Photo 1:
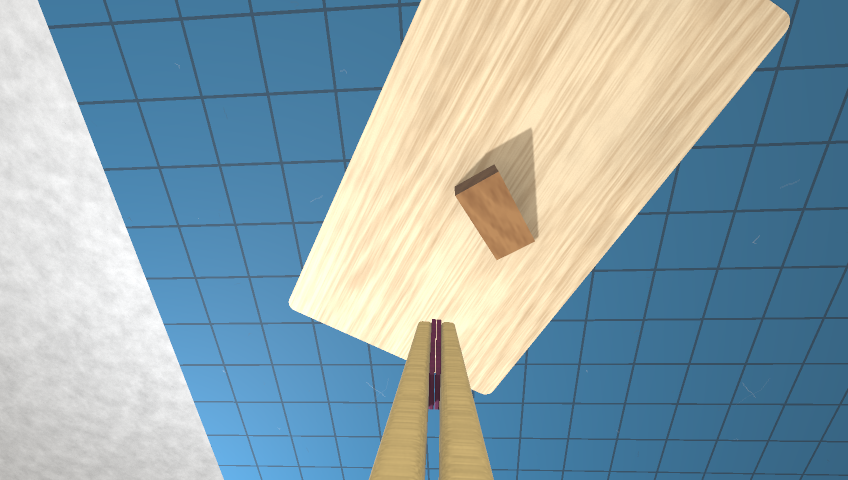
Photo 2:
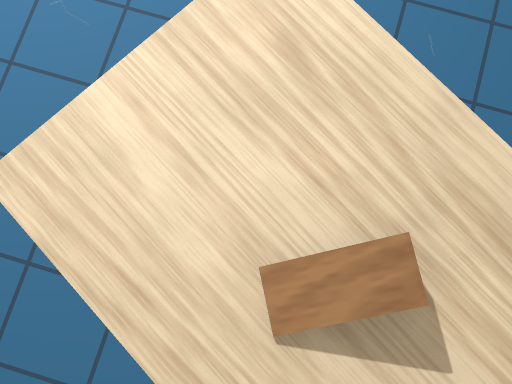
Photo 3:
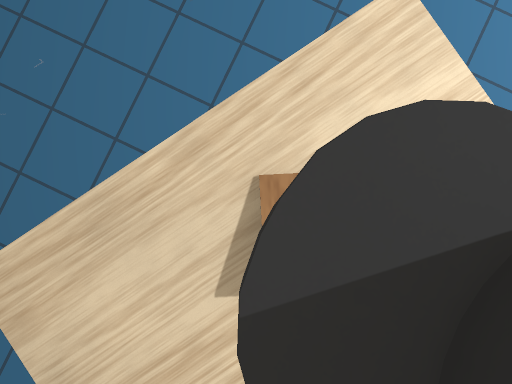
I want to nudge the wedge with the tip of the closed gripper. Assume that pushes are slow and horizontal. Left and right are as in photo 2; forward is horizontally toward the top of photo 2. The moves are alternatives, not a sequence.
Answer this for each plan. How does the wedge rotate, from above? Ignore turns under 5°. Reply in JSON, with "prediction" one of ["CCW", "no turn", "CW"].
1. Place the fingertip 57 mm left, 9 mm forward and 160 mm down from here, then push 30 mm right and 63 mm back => {"prediction": "CCW"}
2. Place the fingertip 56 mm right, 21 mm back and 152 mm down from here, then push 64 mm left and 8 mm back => {"prediction": "CCW"}
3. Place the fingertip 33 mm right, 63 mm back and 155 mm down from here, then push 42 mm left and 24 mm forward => {"prediction": "CCW"}
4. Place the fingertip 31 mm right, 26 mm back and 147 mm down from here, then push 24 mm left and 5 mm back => {"prediction": "no turn"}
